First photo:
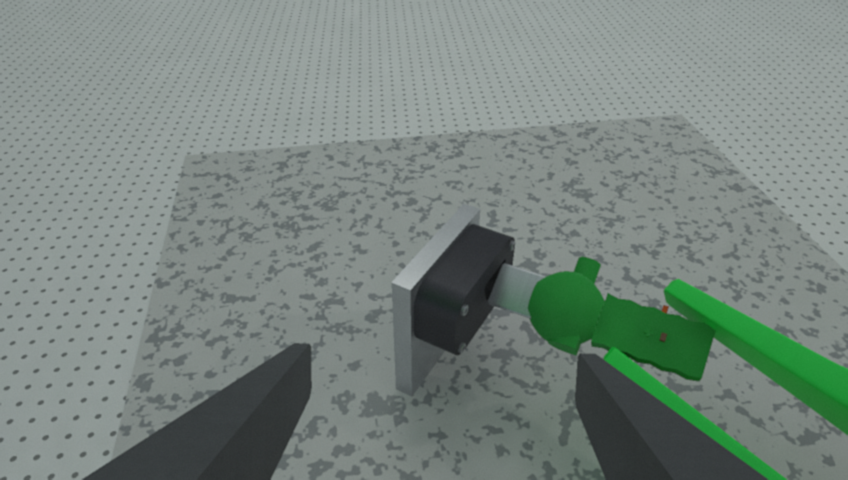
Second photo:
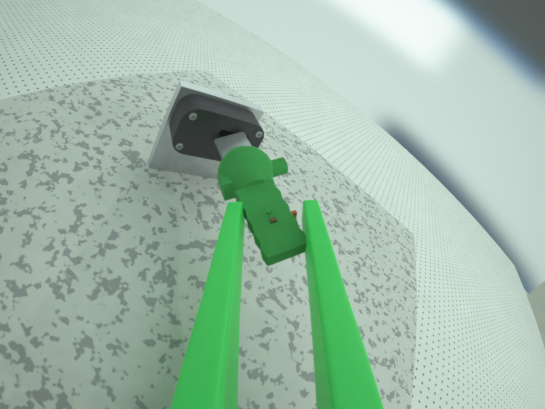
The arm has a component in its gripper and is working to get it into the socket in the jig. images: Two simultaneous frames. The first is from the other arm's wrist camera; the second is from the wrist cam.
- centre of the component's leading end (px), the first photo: (497, 286)
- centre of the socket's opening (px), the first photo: (494, 281)
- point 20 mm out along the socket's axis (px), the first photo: (539, 298)
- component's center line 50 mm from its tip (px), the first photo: (618, 326)
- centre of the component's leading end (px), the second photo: (229, 141)
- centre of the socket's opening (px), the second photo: (231, 140)
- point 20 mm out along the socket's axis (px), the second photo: (240, 161)
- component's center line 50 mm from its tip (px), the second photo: (260, 201)
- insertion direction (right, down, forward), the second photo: [-0.35, -0.74, 0.57]
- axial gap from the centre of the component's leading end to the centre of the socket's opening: 2.2 mm
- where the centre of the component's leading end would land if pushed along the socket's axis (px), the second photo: (228, 138)
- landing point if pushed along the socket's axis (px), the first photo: (492, 284)
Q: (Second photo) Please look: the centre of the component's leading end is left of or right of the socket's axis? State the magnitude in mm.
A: left, 1.4 mm
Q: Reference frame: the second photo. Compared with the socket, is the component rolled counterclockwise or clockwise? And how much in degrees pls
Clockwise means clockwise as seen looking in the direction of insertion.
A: counterclockwise, 32 degrees
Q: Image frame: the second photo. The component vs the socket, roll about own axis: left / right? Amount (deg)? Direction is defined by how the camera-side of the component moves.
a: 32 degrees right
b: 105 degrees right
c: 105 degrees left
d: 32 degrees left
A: d
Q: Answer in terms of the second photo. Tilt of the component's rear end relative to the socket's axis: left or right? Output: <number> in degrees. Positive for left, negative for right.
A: -2
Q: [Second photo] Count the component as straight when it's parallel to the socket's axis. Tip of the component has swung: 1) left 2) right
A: 1
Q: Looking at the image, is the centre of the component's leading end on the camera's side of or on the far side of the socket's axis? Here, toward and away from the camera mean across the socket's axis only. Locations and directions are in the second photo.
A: camera's side
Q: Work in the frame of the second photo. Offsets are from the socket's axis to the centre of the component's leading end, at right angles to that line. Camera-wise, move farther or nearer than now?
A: Farther
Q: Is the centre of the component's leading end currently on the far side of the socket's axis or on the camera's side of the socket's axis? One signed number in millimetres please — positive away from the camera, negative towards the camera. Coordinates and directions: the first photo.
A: -2.1
